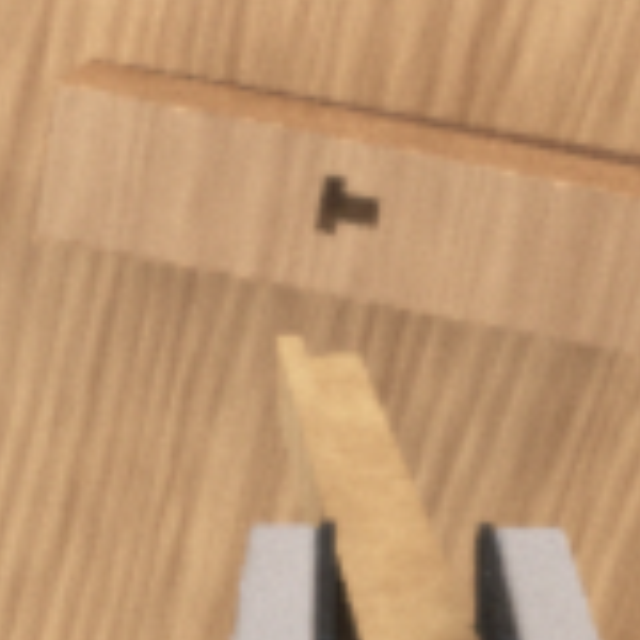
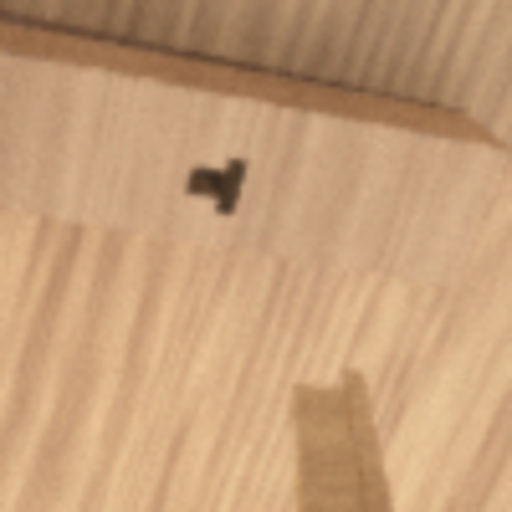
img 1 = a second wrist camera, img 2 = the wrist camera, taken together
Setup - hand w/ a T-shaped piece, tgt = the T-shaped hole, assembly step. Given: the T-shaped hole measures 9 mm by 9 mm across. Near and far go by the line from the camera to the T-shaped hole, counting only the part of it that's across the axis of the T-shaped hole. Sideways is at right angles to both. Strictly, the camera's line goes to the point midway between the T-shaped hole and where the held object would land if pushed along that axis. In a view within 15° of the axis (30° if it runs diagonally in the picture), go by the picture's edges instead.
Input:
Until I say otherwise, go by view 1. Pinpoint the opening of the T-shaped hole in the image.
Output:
[348, 208]
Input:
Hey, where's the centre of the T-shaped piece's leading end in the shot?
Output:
[317, 372]
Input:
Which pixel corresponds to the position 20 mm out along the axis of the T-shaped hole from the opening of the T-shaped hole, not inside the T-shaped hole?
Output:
[343, 244]
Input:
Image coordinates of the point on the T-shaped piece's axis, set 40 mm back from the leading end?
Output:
[389, 587]
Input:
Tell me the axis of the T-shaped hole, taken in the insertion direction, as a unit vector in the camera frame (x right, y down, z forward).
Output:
[0.05, -0.24, 0.97]
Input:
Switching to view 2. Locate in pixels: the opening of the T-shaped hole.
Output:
[215, 184]
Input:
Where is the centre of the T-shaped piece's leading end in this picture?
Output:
[324, 399]
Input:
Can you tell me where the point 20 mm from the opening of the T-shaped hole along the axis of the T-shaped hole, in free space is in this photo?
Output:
[236, 222]
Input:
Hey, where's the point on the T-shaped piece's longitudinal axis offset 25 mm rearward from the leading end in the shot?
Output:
[338, 495]
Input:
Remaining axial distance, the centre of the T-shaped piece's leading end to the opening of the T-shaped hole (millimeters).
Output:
Can't tell exactly from this far: probably 63 to 87 mm. A closer look would settle it.
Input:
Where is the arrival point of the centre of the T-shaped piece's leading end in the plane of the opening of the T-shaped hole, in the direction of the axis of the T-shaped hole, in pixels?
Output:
[216, 201]
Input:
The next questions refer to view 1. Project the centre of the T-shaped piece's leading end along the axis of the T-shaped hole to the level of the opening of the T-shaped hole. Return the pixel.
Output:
[345, 190]
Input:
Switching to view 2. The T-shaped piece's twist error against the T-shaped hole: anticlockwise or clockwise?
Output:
The twist error is anticlockwise.
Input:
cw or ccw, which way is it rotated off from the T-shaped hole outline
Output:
ccw
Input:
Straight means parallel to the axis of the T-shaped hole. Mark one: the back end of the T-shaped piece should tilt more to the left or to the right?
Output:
right
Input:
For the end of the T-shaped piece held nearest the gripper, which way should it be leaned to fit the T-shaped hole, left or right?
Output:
right
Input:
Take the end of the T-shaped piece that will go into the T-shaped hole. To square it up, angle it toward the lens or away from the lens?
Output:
Toward the lens
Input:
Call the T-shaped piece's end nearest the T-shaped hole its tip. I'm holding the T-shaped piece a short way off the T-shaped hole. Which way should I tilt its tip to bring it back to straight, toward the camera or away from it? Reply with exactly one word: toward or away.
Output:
toward
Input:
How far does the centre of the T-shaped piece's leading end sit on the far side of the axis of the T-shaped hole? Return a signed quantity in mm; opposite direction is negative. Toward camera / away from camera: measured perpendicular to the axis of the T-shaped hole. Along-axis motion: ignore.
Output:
+2.6
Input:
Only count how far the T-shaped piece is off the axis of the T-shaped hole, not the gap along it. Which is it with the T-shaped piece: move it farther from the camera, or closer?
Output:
Move it closer to the camera, 2.6 mm.
